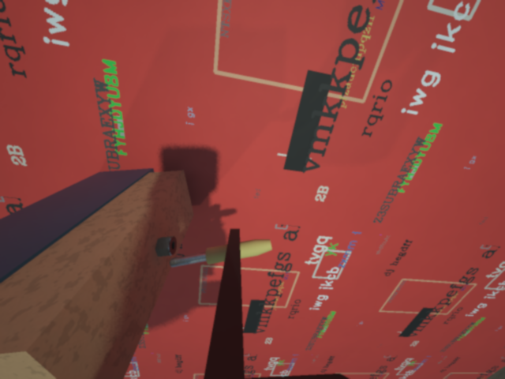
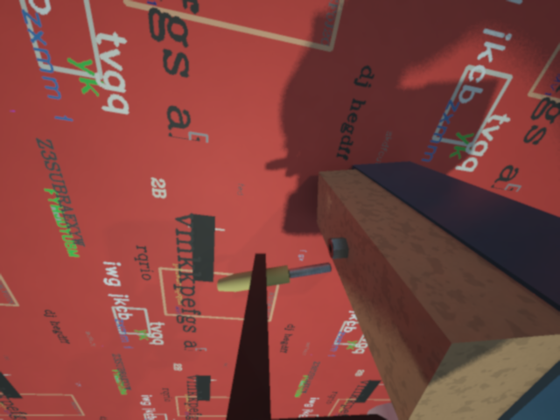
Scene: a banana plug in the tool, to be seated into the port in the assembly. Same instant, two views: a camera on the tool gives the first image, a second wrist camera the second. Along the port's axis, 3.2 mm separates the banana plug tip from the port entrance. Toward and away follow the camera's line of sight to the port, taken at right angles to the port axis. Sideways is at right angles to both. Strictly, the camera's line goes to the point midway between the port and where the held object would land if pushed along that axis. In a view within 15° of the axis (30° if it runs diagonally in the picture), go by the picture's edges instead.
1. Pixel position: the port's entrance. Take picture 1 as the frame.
(173, 245)

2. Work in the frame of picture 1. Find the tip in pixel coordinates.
(171, 262)

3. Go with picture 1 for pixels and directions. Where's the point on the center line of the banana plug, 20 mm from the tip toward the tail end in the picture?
(212, 255)

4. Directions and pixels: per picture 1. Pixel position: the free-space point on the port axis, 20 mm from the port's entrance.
(210, 242)

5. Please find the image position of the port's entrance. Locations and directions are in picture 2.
(330, 248)

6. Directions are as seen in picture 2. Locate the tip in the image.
(330, 266)

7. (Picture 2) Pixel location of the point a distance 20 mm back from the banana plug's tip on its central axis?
(284, 274)

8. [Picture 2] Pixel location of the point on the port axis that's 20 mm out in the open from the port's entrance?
(288, 251)

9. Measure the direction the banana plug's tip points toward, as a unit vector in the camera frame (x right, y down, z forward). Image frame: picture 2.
[0.98, -0.17, -0.04]

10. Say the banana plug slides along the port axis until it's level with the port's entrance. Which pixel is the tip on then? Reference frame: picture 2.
(338, 266)

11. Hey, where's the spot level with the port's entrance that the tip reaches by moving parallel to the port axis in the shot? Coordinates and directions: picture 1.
(164, 263)

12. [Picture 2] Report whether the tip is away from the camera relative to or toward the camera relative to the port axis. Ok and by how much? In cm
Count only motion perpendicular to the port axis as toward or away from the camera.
Toward, 0.86 cm

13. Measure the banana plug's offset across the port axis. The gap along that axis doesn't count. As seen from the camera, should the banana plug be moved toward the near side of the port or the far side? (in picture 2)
far

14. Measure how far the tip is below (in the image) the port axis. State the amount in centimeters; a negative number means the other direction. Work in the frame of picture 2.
+0.80

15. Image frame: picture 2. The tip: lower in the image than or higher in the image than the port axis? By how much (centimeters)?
Lower, 0.80 cm

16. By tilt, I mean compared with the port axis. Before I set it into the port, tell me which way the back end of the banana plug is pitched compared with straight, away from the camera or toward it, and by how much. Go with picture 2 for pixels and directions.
Away from the camera by 5°

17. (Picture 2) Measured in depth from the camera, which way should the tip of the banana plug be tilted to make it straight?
Away from the camera
